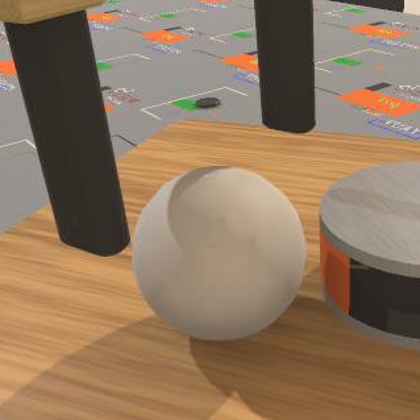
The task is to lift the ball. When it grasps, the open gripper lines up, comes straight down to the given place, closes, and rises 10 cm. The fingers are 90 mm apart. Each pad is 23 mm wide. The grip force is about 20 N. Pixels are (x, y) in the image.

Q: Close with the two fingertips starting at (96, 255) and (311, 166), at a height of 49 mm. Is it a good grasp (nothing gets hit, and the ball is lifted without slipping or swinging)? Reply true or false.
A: false
